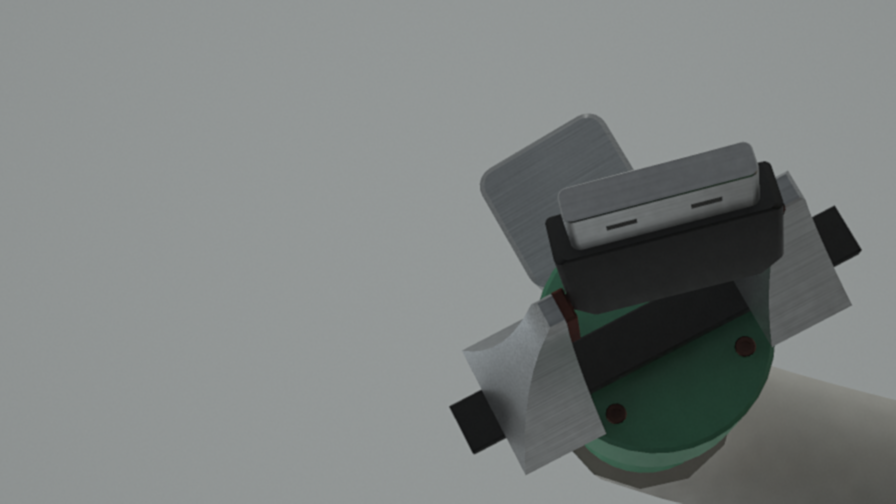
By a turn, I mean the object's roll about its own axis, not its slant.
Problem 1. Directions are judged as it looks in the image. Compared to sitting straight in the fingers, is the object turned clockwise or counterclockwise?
clockwise
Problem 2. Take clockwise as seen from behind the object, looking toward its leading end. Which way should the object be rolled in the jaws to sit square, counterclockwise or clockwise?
clockwise
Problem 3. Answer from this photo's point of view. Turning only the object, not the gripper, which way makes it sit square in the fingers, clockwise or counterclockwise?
counterclockwise
